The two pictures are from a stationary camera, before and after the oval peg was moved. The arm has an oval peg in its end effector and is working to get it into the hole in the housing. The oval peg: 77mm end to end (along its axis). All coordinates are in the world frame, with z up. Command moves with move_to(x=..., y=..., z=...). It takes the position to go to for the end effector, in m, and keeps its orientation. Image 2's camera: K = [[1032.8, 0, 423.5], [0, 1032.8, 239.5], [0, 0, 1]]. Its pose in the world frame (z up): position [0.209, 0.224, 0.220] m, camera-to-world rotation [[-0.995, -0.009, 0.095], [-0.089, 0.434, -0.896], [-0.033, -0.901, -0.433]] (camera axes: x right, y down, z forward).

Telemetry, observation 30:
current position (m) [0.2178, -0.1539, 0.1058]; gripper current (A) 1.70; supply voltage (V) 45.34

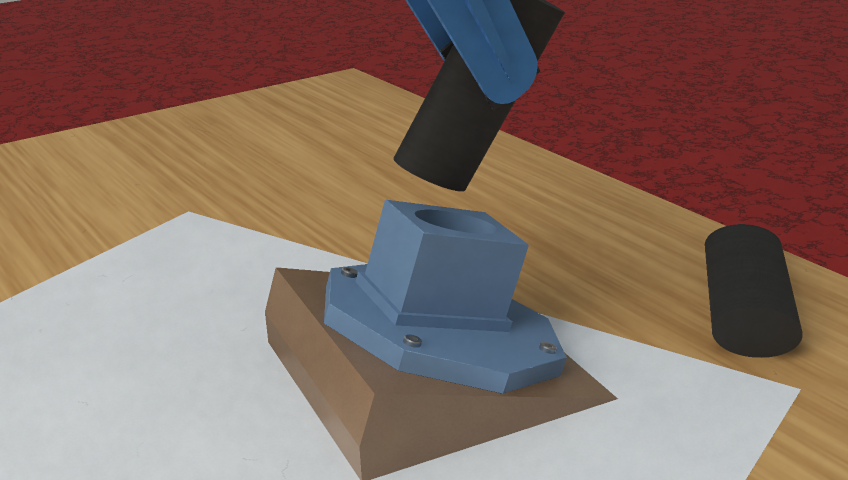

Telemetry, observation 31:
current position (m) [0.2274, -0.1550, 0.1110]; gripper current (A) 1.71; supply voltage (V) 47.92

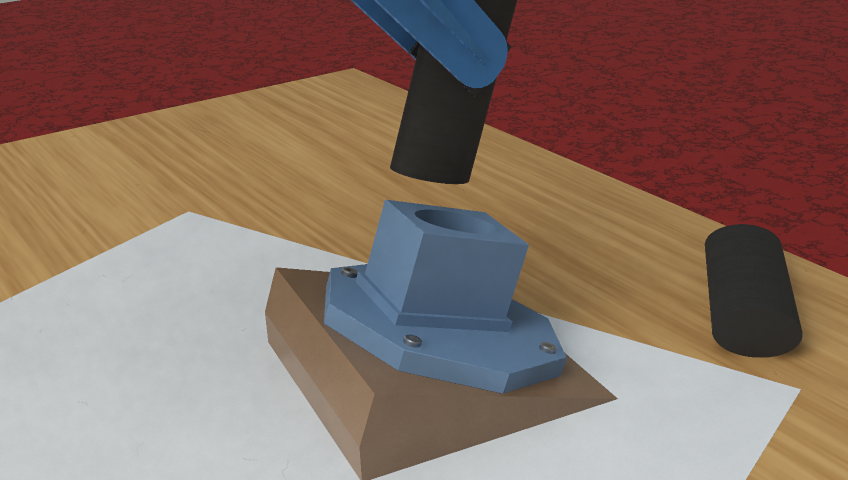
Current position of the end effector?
[0.2274, -0.1550, 0.1110]
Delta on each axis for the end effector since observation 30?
[0.0096, -0.0011, 0.0052]
